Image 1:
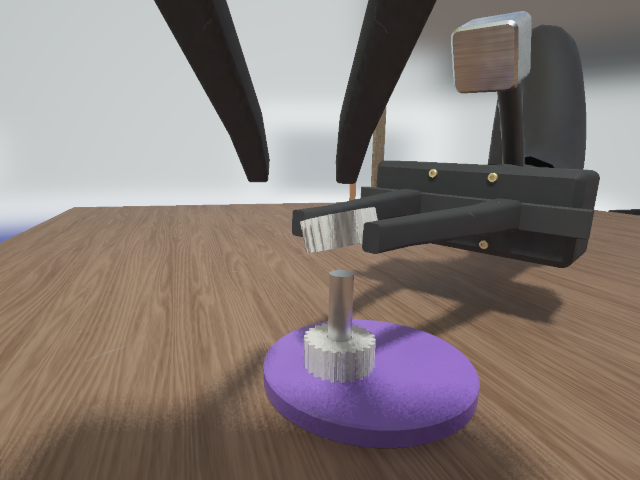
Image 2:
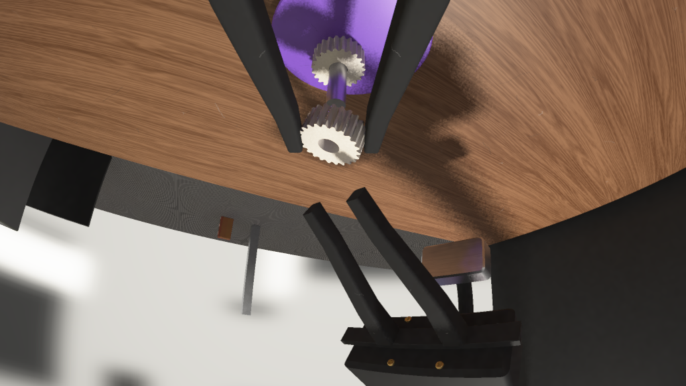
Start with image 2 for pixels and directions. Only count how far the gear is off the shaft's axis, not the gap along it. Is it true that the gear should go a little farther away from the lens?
No
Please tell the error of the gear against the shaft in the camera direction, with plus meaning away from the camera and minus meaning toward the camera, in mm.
+1.1 mm
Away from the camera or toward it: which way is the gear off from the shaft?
away
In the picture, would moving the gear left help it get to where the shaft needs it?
Yes
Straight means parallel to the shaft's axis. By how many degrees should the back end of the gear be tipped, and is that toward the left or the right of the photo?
16°, toward the right.
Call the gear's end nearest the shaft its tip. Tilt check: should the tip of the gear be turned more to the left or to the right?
left
